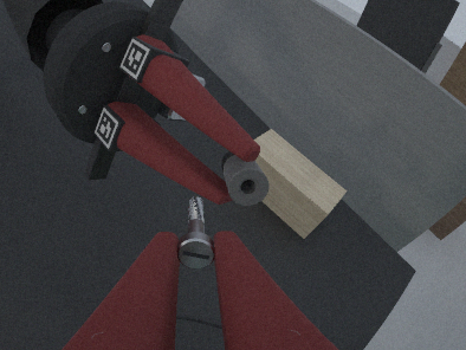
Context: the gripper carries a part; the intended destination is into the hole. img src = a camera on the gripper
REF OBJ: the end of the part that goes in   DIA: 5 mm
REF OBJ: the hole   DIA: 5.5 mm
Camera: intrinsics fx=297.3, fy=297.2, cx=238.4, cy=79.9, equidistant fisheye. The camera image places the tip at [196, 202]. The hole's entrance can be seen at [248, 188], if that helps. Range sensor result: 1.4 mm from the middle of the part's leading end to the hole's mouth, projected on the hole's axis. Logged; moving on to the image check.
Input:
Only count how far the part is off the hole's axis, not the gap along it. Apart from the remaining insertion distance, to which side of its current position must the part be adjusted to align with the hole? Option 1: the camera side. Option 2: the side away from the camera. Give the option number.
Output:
1
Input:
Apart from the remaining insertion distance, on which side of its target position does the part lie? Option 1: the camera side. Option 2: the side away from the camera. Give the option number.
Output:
2
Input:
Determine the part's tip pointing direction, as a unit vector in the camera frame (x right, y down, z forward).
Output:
[-0.13, -0.01, 0.99]
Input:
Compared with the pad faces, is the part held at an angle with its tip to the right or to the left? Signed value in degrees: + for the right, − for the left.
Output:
0.0
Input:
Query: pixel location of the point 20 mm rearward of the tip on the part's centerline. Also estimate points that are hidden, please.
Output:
[196, 230]
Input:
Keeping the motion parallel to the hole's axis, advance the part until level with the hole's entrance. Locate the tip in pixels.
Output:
[196, 201]
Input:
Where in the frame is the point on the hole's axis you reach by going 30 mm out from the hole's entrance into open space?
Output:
[267, 227]
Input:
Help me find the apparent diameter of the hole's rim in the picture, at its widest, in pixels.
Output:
16
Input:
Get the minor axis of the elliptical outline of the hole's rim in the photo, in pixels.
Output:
14
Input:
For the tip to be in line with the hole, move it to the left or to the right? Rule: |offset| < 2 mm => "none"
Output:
Right
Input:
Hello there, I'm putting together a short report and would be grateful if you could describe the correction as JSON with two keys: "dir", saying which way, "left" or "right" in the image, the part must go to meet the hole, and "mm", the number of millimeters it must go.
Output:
{"dir": "right", "mm": 19.0}
